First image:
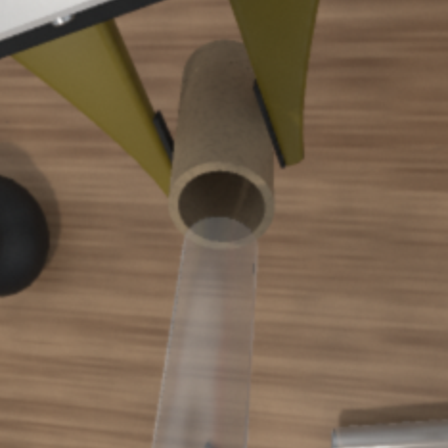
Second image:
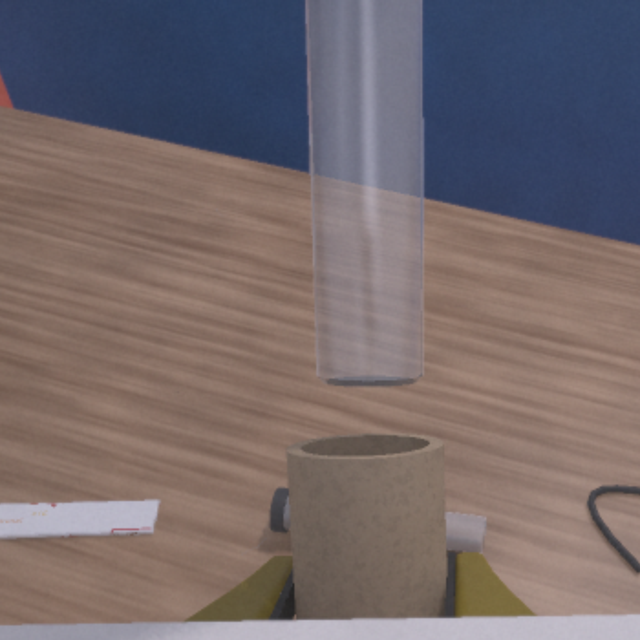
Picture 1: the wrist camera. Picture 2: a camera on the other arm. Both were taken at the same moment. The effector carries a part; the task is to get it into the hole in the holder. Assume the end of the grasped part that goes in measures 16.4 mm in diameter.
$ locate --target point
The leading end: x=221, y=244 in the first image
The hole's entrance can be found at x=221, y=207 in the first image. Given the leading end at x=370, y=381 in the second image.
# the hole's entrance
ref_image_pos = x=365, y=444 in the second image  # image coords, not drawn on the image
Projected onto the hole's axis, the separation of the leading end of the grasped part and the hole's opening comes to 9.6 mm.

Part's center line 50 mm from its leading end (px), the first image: x=202, y=423
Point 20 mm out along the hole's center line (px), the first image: x=219, y=267
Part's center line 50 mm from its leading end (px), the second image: x=364, y=29
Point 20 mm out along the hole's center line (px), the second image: x=360, y=312
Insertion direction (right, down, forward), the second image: [0.02, 0.99, 0.16]
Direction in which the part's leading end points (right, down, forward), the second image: [-0.01, 0.98, 0.19]
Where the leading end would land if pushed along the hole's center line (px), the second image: x=372, y=442
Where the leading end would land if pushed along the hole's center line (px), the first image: x=222, y=217
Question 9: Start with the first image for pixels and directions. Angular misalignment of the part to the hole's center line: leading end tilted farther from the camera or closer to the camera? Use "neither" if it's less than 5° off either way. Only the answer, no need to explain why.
neither
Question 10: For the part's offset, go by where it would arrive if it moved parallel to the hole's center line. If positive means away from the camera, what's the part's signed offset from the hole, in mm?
+2.6 mm
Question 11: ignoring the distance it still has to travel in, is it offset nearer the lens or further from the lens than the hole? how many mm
further from the lens, 2.6 mm
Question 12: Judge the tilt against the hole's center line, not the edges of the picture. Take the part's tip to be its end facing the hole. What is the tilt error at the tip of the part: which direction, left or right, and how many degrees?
Right, 2°
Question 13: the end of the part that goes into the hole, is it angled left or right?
right
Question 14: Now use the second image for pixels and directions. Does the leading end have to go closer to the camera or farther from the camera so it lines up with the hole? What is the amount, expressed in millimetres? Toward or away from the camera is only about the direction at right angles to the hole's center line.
Closer, 2.3 mm
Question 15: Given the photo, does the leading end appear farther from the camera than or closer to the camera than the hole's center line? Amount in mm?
Farther, 2.3 mm
